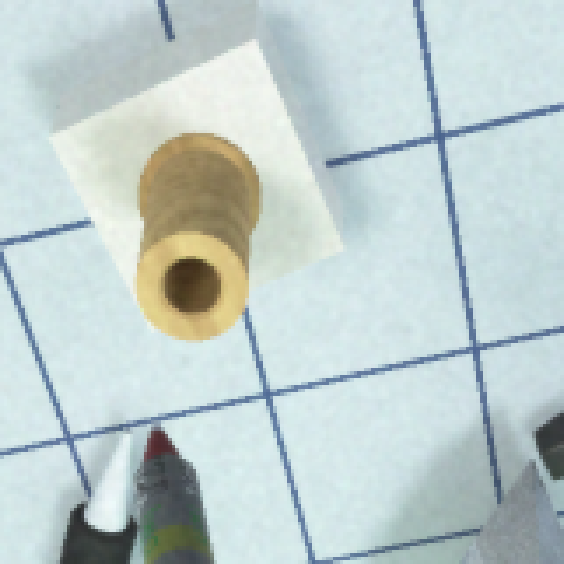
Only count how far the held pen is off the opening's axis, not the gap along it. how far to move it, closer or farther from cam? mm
farther, 15 mm
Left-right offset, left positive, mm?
3 mm
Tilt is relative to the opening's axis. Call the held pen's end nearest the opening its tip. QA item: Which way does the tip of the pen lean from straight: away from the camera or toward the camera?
The tip leans 2° away from the camera.
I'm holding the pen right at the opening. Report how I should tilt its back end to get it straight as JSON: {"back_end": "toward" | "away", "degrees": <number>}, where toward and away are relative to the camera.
{"back_end": "away", "degrees": 2}
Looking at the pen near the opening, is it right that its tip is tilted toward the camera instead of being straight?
No
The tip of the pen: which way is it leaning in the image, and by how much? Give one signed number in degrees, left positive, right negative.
8°
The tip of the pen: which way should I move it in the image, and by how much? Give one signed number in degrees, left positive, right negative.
-8°
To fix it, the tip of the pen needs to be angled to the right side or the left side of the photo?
It needs to be angled to the right side.
